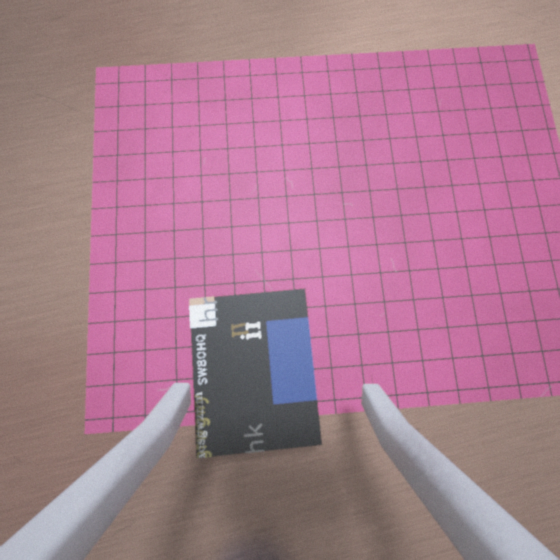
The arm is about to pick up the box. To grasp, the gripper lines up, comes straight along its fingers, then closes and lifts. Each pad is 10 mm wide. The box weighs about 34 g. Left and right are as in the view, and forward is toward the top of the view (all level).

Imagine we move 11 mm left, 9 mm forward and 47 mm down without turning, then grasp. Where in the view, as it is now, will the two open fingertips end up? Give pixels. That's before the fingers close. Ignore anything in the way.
(195, 358) and (316, 358)

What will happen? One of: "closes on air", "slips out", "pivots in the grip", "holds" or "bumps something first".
holds

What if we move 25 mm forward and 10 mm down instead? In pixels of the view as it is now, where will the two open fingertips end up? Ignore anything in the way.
(200, 328) and (352, 329)

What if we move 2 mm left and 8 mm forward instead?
(185, 372) and (354, 373)
